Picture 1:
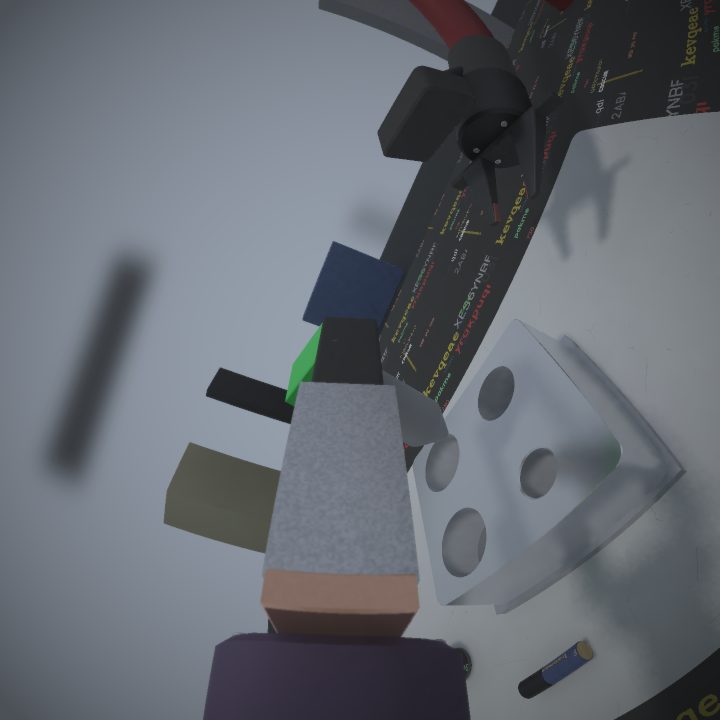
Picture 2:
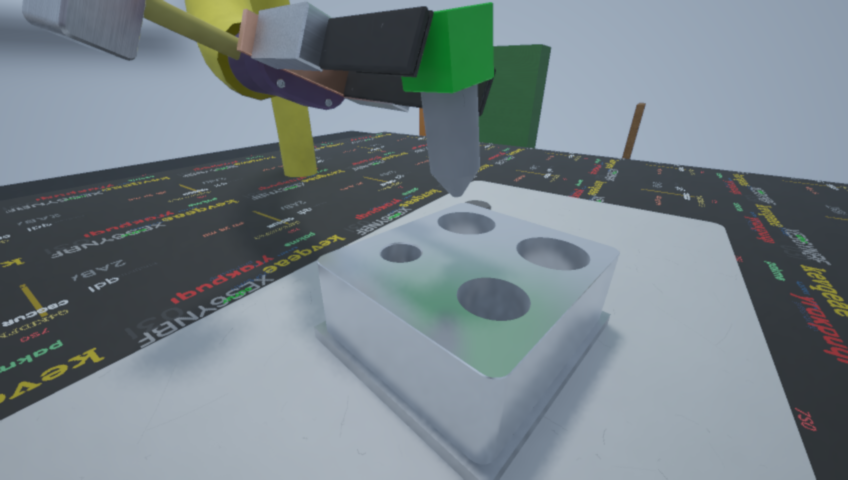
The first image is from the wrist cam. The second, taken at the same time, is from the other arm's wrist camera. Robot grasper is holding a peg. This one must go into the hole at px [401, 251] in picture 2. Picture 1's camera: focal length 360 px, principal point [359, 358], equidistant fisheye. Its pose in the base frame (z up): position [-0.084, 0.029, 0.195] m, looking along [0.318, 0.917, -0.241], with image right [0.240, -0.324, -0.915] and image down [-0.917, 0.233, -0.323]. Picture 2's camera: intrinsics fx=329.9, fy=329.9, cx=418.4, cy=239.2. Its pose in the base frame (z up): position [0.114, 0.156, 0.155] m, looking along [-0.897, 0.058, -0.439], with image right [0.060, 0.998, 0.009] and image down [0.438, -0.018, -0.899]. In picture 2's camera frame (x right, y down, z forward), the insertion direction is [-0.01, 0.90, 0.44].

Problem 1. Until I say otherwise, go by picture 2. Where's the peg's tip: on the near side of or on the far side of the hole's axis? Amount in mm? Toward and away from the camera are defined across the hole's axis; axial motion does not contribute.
near side, 9.3 mm

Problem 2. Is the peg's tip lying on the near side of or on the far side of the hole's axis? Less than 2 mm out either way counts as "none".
near side

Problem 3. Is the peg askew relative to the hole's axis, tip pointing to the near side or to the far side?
far side

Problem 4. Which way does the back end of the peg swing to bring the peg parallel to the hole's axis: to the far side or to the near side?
far side

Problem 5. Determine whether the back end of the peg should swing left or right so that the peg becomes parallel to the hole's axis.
right

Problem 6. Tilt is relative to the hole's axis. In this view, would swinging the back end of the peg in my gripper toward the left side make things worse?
Yes

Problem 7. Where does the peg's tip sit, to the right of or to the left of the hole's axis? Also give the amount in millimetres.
right, 31.2 mm

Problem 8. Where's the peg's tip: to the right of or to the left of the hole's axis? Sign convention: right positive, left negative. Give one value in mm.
31.2
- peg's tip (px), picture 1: [444, 434]
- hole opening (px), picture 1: [536, 472]
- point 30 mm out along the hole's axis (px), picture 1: [492, 462]
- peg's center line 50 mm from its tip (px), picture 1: [365, 392]
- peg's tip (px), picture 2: [457, 194]
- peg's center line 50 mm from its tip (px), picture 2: [449, 94]
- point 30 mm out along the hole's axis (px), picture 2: [400, 205]
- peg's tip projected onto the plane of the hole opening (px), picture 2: [452, 260]
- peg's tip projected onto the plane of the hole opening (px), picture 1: [501, 450]

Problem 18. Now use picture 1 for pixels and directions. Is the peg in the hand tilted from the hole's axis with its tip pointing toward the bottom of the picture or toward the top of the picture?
down
